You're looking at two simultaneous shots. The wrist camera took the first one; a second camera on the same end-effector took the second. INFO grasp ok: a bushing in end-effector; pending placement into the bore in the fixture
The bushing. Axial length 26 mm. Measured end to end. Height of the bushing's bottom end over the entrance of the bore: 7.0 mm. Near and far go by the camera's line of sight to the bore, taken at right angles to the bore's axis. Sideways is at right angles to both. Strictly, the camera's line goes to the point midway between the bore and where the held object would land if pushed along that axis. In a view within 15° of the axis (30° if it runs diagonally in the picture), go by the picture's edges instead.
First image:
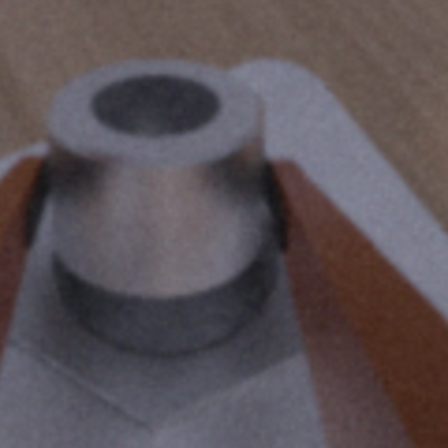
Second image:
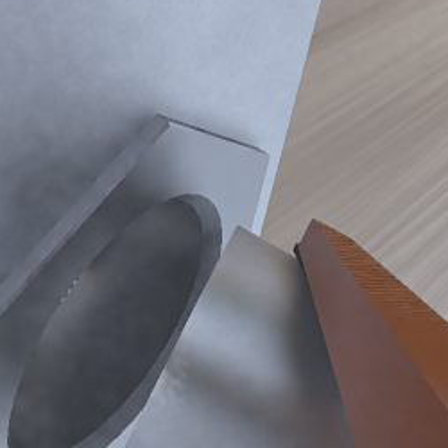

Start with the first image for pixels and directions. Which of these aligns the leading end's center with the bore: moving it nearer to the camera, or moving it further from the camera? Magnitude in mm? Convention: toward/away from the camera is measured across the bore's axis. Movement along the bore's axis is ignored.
Nearer, 0.5 mm
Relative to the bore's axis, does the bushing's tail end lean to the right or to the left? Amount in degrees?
Right, 1°
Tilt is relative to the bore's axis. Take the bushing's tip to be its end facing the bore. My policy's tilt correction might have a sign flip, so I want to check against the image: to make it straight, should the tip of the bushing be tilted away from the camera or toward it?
The tip should be tilted away from the camera.
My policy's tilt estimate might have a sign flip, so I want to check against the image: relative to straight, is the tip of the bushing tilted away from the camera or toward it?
The tip is tilted toward the camera.
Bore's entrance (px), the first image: [165, 253]
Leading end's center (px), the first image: [157, 230]
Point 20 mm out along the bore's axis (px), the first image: [163, 190]
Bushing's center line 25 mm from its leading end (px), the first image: [155, 110]
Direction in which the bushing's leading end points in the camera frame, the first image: [0.02, 0.91, 0.42]
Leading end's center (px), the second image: [171, 358]
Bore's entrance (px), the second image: [125, 336]
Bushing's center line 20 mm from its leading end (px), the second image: [310, 442]
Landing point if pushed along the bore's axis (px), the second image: [131, 326]
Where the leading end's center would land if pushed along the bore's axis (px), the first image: [158, 251]
